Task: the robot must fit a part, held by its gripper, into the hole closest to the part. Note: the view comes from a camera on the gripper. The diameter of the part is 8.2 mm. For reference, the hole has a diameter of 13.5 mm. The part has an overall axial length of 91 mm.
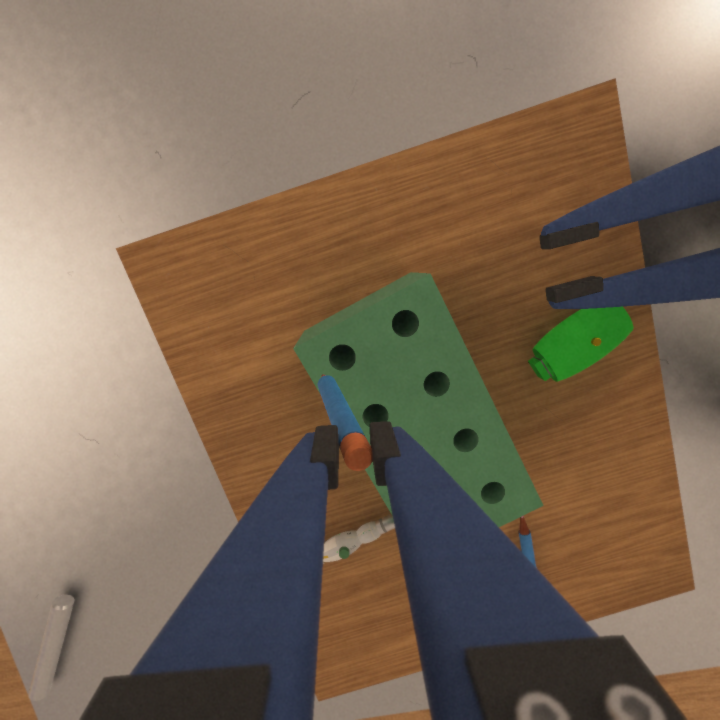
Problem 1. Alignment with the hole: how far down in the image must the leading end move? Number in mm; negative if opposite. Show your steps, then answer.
Leading end at (322, 374), hole at (342, 357)
Gap along the axis ≈ 7.8 mm
Pushed straight in, it lands at (323, 370)
Its miss has a component of 13.1 px down in the image
Scale that way ≈ 1.95 px/mm
Offset = 13.1 / 1.95 = 6.7 mm
=> -6.7
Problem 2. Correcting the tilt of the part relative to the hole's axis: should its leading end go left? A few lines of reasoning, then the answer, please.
Leading end at (322, 374)
50 mm back along its center line: (337, 408)
If it were straight, that would be at (315, 410)
The difference has a component of 21.9 px right
At about 2.76 px/mm, that's 21.9 / 2.76 = 7.9 mm
Its back end leans asin(7.9 / 50) = 9° that way, so its leading end points left
=> no
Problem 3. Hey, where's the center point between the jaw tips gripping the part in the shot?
(354, 436)
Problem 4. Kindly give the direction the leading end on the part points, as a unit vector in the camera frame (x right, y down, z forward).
[-0.20, -0.21, 0.96]
